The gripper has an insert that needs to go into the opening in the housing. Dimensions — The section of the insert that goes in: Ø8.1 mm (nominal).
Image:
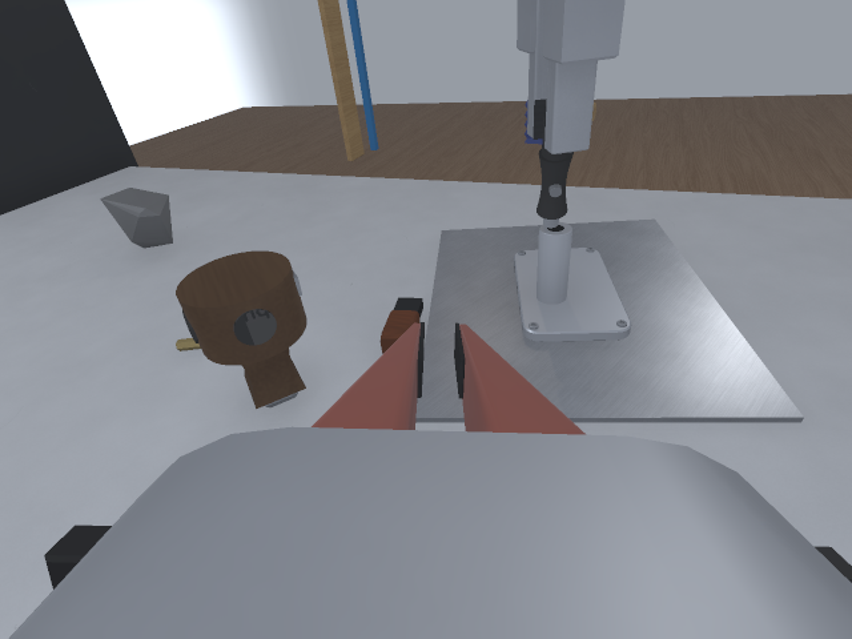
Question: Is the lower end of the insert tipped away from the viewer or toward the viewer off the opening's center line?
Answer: away
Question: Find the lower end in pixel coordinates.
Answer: x=550, y=223
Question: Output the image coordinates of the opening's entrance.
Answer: x=555, y=228
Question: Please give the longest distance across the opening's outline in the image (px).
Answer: 17 px
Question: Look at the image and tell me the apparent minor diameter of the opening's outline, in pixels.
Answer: 7 px
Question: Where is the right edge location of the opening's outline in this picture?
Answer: x=564, y=228
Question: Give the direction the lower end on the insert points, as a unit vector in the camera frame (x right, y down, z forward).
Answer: [0.15, 0.61, 0.78]
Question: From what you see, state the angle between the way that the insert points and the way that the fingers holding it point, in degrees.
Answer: 17°
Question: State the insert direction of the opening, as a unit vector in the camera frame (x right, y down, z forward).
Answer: [0.10, 0.82, 0.57]
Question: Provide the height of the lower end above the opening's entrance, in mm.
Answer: 1.3 mm
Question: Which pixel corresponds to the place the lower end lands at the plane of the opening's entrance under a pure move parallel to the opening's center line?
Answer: x=550, y=225
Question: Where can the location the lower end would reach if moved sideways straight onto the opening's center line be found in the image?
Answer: x=555, y=225
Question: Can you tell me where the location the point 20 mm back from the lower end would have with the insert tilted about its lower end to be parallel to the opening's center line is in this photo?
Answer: x=552, y=186
